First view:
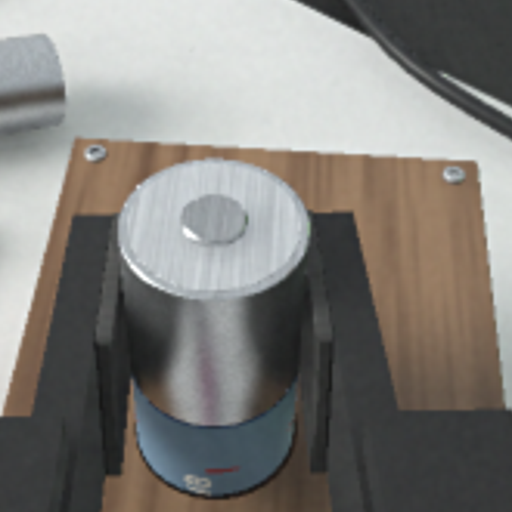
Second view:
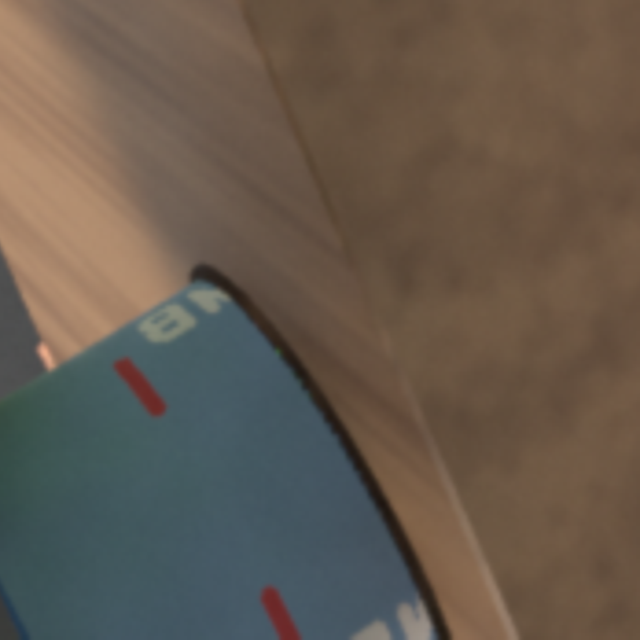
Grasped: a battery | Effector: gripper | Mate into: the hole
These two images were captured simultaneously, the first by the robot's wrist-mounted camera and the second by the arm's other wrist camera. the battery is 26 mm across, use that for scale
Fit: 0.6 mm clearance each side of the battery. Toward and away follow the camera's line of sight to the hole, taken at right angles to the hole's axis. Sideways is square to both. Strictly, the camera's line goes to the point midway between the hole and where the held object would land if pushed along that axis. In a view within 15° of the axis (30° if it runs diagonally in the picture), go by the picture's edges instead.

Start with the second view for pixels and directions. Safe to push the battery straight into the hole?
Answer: Yes. It's lined up and straight, so guide it straight in.
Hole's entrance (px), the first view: (216, 425)
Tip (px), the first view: (215, 425)
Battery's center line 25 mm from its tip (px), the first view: (214, 335)
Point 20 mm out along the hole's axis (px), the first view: (215, 356)
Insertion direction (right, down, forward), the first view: [-0.01, 0.70, 0.71]
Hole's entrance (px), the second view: (320, 485)
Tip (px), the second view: (318, 491)
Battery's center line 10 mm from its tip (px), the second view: (172, 586)
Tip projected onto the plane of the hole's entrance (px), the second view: (322, 489)
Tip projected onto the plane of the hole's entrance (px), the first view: (215, 426)
